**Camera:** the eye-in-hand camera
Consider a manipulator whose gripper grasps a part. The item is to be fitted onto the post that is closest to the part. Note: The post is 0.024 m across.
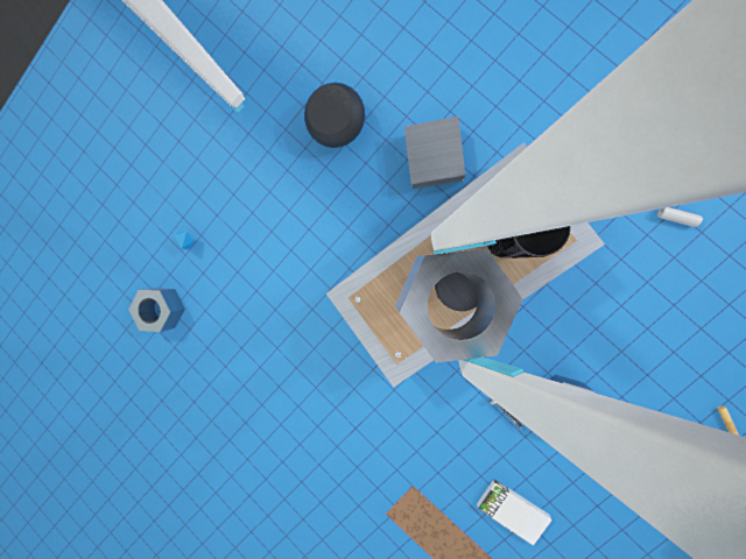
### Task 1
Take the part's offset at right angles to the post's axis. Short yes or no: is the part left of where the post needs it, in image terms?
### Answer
Yes
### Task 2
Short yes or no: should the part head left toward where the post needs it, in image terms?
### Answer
No
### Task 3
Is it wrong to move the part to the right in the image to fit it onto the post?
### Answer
No
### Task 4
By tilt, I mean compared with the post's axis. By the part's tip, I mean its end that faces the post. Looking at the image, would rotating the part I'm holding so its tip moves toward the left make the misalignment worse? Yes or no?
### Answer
Yes
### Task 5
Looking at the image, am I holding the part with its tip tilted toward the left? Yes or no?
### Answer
Yes
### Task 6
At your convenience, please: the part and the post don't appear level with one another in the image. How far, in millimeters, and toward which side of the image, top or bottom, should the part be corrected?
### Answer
Toward the top, 5 mm
